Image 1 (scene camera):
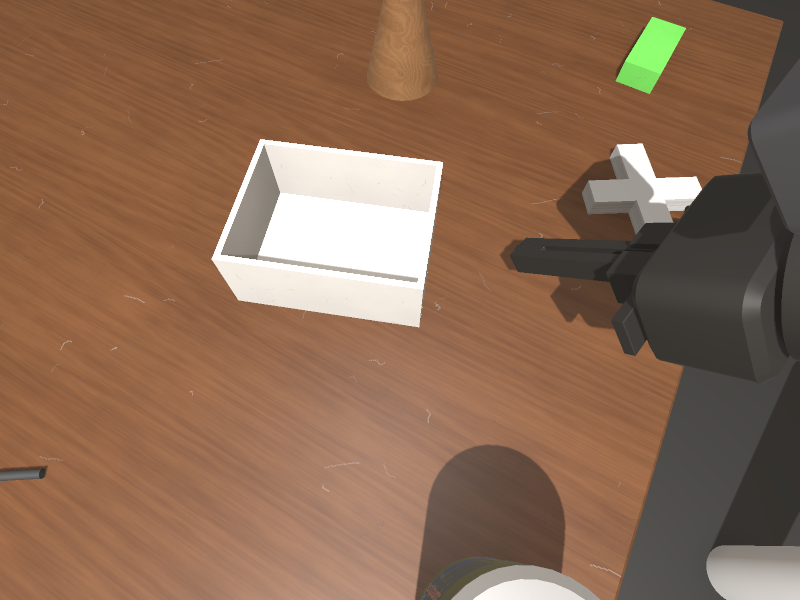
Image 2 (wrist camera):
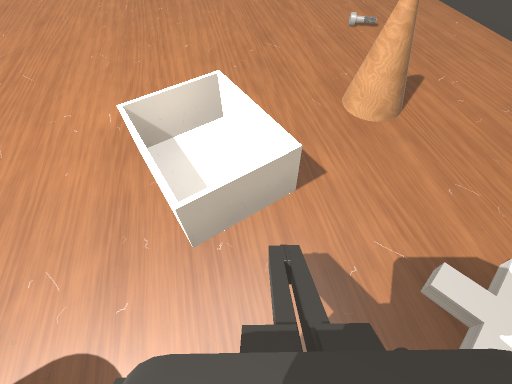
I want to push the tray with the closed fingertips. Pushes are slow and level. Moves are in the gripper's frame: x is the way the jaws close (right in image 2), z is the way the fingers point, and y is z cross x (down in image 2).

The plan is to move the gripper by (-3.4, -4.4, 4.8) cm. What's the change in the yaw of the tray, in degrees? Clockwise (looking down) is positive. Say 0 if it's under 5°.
0
